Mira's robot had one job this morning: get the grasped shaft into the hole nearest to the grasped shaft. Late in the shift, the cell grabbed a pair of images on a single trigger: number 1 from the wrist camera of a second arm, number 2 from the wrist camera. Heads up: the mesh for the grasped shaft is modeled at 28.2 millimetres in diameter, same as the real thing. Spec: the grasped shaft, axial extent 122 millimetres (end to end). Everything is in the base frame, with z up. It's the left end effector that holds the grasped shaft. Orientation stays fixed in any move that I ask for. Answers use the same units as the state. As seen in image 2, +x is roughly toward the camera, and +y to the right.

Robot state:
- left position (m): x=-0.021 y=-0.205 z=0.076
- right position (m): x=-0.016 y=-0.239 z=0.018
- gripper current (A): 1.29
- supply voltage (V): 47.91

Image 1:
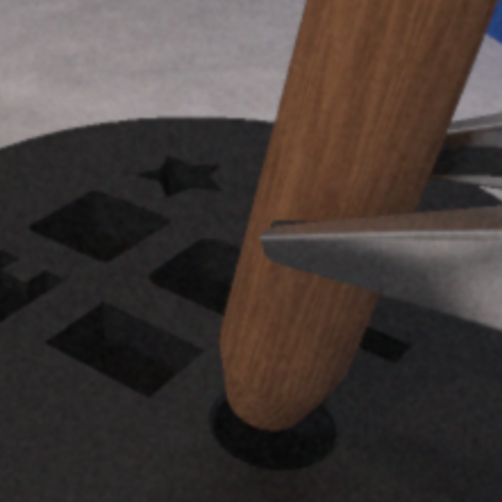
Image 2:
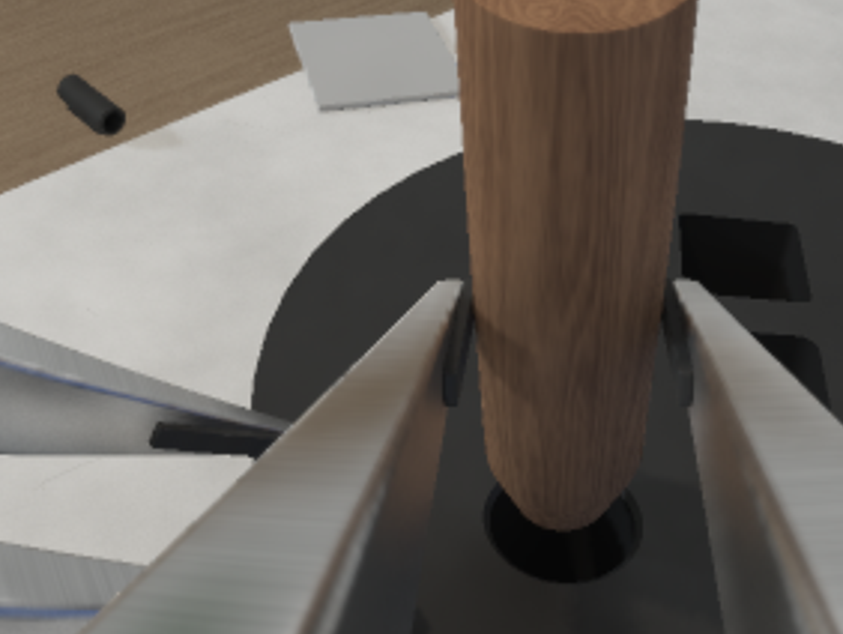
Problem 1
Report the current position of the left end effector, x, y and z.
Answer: x=-0.021 y=-0.205 z=0.076
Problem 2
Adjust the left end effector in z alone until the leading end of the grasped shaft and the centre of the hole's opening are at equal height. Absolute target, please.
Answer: x=-0.021 y=-0.205 z=0.069
